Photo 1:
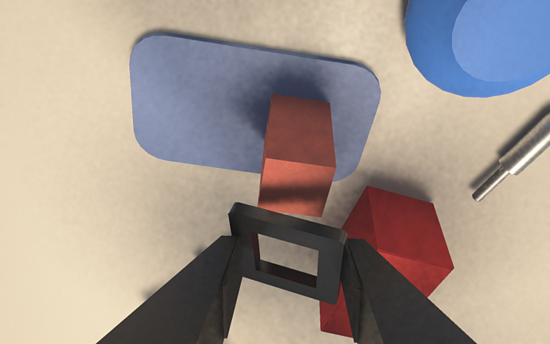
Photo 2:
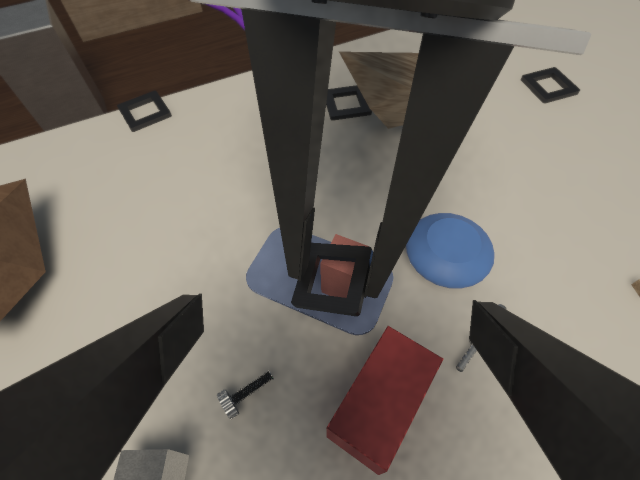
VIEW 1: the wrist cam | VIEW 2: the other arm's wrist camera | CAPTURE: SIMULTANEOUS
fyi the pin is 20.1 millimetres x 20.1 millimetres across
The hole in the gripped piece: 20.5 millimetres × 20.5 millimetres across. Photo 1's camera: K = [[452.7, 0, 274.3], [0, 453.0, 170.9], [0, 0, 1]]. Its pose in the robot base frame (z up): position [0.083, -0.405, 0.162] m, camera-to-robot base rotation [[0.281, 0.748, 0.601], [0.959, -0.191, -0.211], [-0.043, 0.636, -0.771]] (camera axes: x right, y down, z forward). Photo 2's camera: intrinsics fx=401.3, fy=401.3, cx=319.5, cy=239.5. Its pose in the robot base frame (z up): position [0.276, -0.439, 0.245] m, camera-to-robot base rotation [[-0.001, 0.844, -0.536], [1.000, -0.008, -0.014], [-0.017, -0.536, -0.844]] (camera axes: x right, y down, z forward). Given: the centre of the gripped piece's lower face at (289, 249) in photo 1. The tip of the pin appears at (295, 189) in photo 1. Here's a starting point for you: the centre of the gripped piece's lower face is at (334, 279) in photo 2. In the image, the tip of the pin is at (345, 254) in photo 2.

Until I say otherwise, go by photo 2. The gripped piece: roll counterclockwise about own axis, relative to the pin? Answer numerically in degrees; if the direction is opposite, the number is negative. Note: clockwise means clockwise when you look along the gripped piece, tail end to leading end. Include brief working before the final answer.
Across its leading end, its midline runs from (325, 312) to (342, 248)
Matched to the pin, that would run from (320, 311) to (346, 249)
So it's rolled about 9° counterclockwise
Answer: +9

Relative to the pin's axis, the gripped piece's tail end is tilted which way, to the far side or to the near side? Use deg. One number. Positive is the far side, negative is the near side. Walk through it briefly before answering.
Leading end at (334, 279)
10 mm back along its center line: (327, 270)
If it were straight, that would be at (334, 269)
The difference has a component of 0.7 px to the near side
At about 1.89 px/mm, that's 0.7 / 1.89 = 0.4 mm
Its tail end leans asin(0.4 / 10) = 2° that way, so its leading end points to the far side
Answer: -2

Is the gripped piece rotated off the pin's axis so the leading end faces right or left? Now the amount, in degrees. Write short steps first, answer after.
Leading end at (334, 279)
10 mm back along its center line: (327, 270)
If it were straight, that would be at (334, 269)
The difference has a component of 6.8 px left
At about 2.13 px/mm, that's 6.8 / 2.13 = 3.2 mm
Its tail end leans asin(3.2 / 10) = 19° that way, so its leading end points right
Answer: right, 19 degrees

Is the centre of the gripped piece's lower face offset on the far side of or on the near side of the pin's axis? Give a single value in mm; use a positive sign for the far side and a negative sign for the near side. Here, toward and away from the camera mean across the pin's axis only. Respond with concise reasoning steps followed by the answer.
Photo 2: leading end at (334, 279), pin at (345, 254)
Photo 1: leading end at (289, 249), pin at (295, 189)
Let g be the gap along the axis, d the offset away from photo 2's camera, and s the offset to the right in photo 2
s ≈ -5.1 mm
In photo 2 it looks -12.3 mm out along the axis: 0.51 g + 0.86 d + 0.02 s = -12.3
In photo 1 it looks 18.7 mm out along the axis: 0.67 g - 0.73 d - 0.14 s = 18.7
Solving: g = 6.9 mm, d = -18.3 mm
Answer: -18.3

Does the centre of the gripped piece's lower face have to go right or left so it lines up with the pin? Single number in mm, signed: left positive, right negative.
-5.1

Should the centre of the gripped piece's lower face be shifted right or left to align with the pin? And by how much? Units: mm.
right, 5.1 mm
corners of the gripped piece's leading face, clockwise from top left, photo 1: (233, 200), (348, 230), (339, 294), (243, 265)
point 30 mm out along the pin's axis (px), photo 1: (294, 271)
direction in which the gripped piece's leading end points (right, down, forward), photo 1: [0.35, -0.68, 0.65]
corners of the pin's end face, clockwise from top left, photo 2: (335, 233), (370, 246), (356, 277), (320, 263)
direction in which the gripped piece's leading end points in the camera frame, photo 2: [0.34, 0.49, 0.80]
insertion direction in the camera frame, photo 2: [0.02, 0.54, 0.84]
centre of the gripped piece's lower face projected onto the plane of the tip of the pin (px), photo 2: (334, 285)
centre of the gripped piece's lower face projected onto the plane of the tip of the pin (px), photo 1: (289, 233)

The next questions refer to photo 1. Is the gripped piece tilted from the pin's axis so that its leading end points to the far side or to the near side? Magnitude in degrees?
near side, 6 degrees
